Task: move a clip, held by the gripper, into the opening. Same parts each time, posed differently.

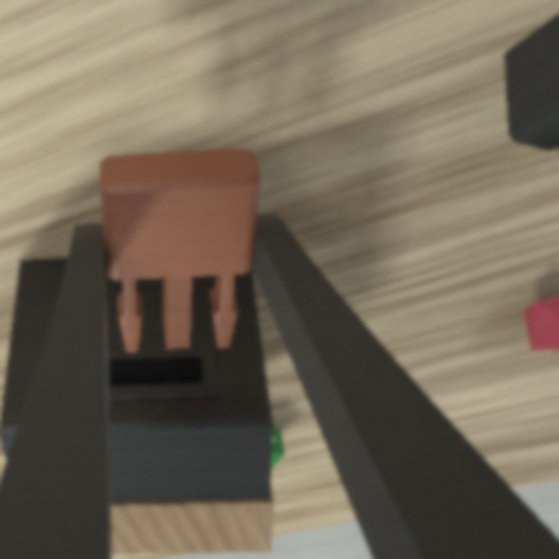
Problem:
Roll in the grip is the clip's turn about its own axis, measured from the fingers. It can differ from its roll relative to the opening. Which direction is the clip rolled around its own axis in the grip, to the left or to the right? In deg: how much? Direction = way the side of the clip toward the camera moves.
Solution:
0°
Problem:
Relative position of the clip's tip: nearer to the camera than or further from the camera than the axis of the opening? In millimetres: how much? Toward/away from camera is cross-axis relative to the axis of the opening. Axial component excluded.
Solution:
Nearer, 1 mm
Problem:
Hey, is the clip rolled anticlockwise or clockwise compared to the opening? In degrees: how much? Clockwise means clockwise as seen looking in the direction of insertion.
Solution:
Anticlockwise, 3°
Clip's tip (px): [176, 336]
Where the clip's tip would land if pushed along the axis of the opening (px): [178, 372]
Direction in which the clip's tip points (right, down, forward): [0.07, 0.73, 0.68]

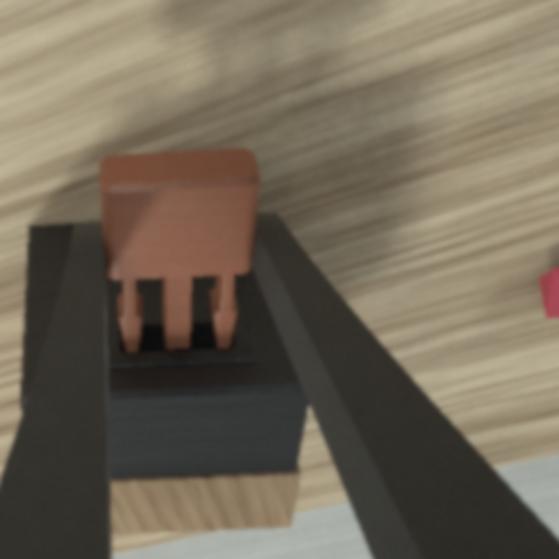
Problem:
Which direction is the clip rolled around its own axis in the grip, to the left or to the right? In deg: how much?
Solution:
0°
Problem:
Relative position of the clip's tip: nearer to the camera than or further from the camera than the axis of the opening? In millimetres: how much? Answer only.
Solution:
0 mm
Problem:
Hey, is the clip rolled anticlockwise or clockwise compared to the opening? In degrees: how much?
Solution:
0°
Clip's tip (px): [176, 336]
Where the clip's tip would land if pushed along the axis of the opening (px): [176, 336]
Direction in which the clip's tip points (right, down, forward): [0.07, 0.73, 0.68]

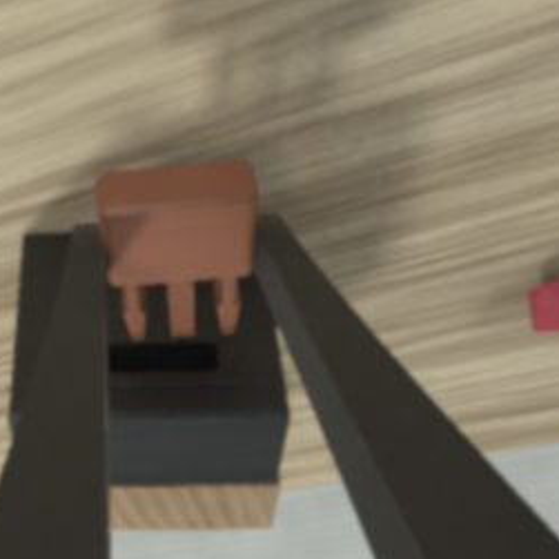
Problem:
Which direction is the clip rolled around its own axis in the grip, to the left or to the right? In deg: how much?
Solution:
0°
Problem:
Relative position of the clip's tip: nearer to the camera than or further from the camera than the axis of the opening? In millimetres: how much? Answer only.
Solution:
Further, 4 mm
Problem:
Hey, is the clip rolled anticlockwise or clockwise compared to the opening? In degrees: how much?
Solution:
Anticlockwise, 2°
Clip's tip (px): [181, 323]
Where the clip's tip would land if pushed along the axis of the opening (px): [181, 339]
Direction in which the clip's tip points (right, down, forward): [0.12, 0.62, 0.78]

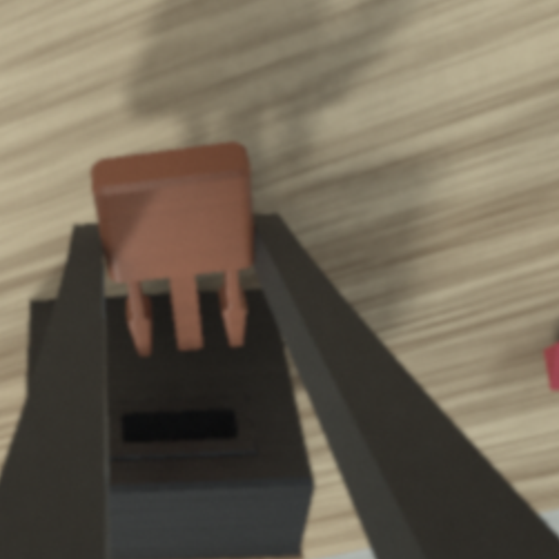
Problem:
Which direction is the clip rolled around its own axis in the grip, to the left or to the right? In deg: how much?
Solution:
0°
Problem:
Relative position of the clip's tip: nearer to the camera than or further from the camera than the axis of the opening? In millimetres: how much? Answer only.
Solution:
Further, 13 mm
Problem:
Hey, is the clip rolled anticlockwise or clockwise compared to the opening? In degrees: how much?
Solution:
0°
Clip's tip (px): [189, 337]
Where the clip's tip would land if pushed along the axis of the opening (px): [188, 374]
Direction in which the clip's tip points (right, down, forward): [0.16, 0.74, 0.65]

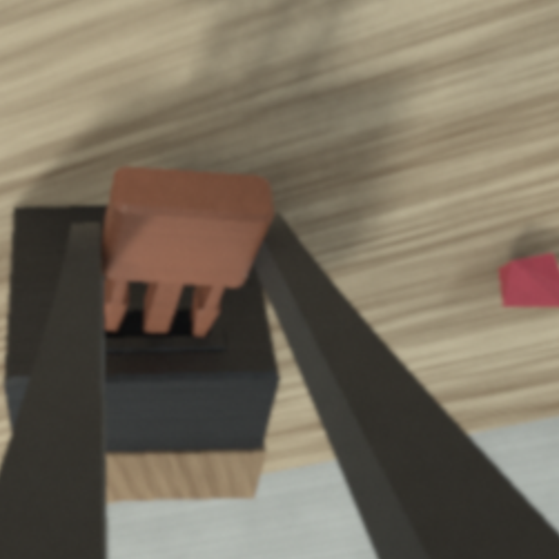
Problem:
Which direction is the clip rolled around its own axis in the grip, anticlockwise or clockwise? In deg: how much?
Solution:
Clockwise, 3°
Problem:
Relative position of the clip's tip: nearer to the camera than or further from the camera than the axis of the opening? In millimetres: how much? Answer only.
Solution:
Nearer, 2 mm
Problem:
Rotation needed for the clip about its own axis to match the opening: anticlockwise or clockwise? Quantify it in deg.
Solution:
Anticlockwise, 2°
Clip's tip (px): [155, 318]
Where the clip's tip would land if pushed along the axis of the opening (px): [154, 330]
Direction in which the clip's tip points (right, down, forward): [-0.07, 0.57, 0.82]

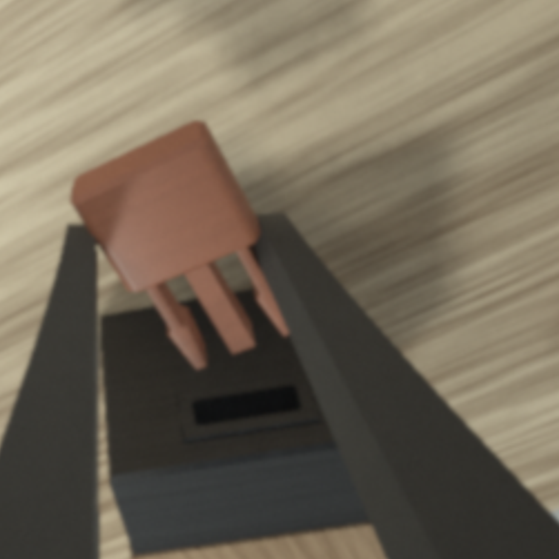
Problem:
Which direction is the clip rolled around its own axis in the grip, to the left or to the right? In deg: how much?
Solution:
Left, 3°
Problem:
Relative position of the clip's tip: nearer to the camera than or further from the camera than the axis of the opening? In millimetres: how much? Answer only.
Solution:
Nearer, 6 mm
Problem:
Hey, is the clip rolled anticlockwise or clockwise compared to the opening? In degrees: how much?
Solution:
Clockwise, 2°
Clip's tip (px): [242, 339]
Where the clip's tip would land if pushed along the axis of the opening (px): [256, 426]
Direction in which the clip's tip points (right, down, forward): [0.50, 0.76, 0.42]

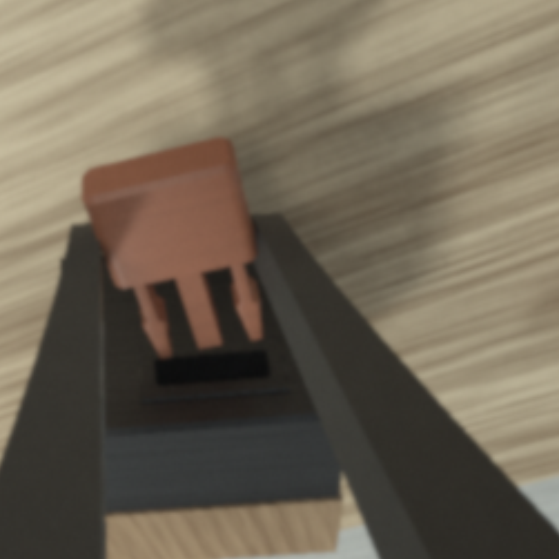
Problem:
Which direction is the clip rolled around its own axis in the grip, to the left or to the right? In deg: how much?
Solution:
0°
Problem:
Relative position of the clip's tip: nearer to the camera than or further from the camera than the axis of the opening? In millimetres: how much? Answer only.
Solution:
Further, 3 mm
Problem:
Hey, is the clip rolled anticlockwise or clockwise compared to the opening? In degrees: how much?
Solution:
0°
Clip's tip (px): [209, 335]
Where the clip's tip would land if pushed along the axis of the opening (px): [209, 356]
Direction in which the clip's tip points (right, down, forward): [0.30, 0.72, 0.62]

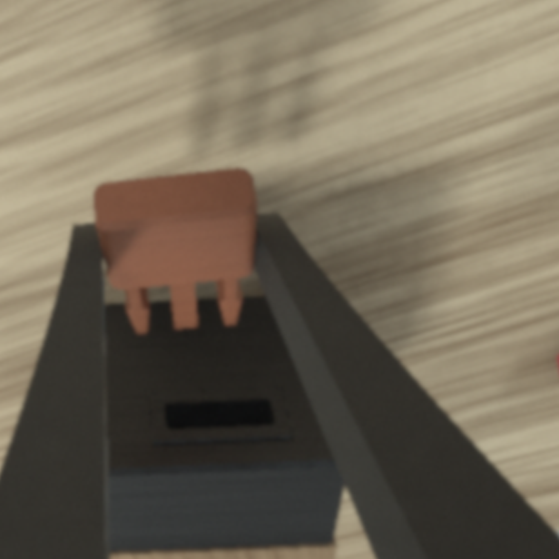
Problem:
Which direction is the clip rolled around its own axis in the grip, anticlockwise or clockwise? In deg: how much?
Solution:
Anticlockwise, 1°
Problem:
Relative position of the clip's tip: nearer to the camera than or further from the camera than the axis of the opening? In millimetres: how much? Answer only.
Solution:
Further, 8 mm
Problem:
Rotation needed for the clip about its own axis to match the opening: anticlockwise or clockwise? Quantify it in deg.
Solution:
0°
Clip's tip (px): [184, 313]
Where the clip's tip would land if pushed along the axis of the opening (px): [183, 383]
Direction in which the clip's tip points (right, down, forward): [0.15, 0.53, 0.84]
